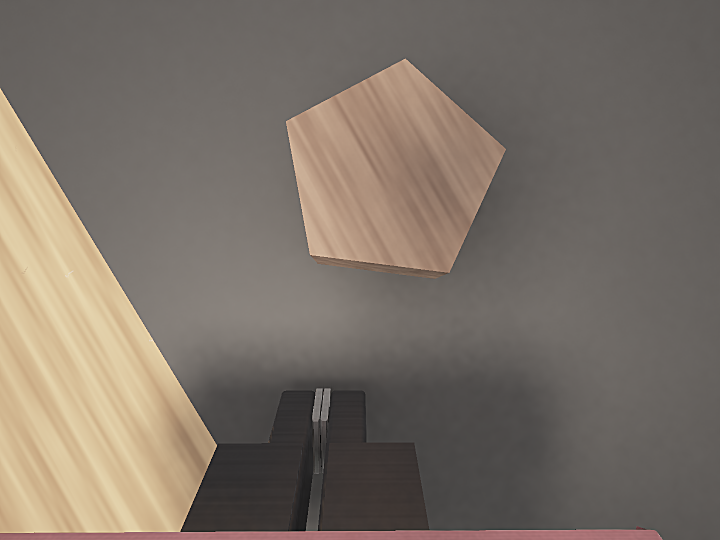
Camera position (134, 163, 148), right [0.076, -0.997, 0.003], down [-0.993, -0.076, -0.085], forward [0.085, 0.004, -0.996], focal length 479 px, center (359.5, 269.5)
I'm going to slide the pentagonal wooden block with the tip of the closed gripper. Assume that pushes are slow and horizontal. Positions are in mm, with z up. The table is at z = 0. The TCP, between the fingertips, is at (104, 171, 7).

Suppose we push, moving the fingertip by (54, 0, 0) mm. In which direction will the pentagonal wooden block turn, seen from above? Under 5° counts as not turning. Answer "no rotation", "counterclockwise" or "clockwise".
clockwise
